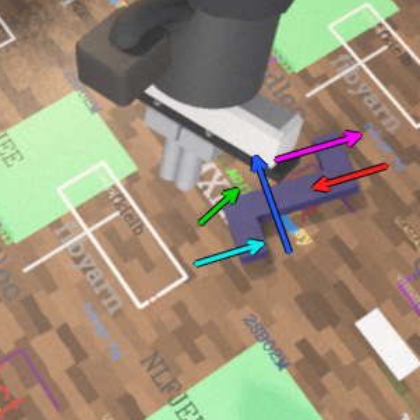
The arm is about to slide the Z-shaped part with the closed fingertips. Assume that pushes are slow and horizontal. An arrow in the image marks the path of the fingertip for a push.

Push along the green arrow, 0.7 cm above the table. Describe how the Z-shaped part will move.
It slides, and turns clockwise by about 15° (seen from above).
